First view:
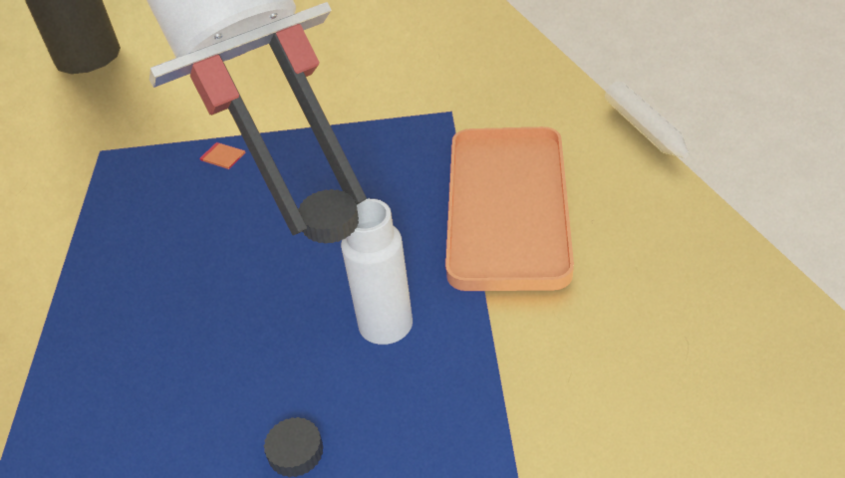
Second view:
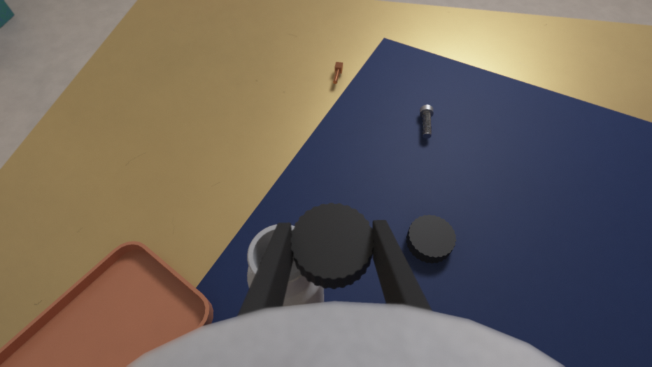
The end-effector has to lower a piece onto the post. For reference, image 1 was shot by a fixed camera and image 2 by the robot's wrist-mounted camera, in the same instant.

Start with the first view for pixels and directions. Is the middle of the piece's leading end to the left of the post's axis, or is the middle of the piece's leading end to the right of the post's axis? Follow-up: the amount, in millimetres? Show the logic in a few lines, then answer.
Bottom at (329, 222), post at (366, 214)
Gap along the axis ≈ 5.8 mm
Pushed straight on, it lands at (331, 229)
Its miss has a component of 37.4 px to the left
Scale that way ≈ 1.66 px/mm
Offset = 37.4 / 1.66 = 22.5 mm
Answer: 22.5 mm left
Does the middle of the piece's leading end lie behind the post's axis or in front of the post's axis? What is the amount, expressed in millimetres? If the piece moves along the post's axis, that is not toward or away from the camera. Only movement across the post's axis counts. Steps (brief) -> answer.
The first view: bottom at (329, 222), post at (366, 214)
The second view: bottom at (332, 250), post at (280, 252)
Let g be the gap along the axis, d the offset away from the first view's camera, and s the offset to the right in the first view
s ≈ -22.5 mm
In the first view it looks -1.2 mm out along the axis: 0.74 g + 0.68 d + 0.02 s = -1.2
In the second view it looks -5.3 mm out along the axis: 0.42 g - 0.7 d + 0.58 s = -5.3
Solving: g = 5.9 mm, d = -7.5 mm
Answer: 7.5 mm in front
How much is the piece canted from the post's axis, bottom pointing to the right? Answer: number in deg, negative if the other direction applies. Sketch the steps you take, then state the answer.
Bottom at (329, 222)
10 mm back along its center line: (327, 210)
If it were straight, that would be at (327, 210)
The difference has a component of 0.4 px to the right
At about 1.72 px/mm, that's 0.4 / 1.72 = 0.2 mm
Its rear end leans asin(0.2 / 10) = 1° that way, so its bottom points to the left
Answer: -1
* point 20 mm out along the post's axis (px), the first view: (362, 190)
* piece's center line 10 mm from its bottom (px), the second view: (332, 240)
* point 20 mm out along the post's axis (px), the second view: (274, 232)
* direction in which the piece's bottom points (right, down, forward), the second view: [0.02, 0.56, 0.83]
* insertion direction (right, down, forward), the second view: [0.00, 0.56, 0.83]
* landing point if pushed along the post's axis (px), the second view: (332, 255)
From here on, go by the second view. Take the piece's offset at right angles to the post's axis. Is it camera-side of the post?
Yes.
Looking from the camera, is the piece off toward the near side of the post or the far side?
Near side
